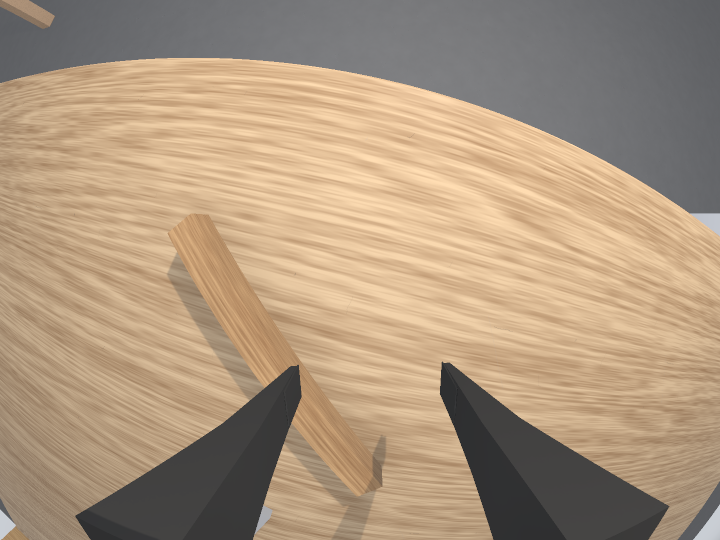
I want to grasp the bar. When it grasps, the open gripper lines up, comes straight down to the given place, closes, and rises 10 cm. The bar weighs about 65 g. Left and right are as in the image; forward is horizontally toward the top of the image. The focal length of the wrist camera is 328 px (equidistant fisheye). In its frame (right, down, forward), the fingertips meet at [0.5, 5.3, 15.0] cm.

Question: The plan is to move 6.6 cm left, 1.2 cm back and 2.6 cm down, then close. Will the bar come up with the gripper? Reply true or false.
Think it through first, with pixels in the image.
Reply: Open fingertips: [206, 371] and [313, 376]
Their height above the table: 2.9 cm
Way in: clear.
Between the pads: nothing. They close 0.5 cm short of it.
Answer: false

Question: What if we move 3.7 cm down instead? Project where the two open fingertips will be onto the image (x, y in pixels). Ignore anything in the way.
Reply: [312, 353] and [427, 351]

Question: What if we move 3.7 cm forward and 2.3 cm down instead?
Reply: [305, 297] and [435, 294]
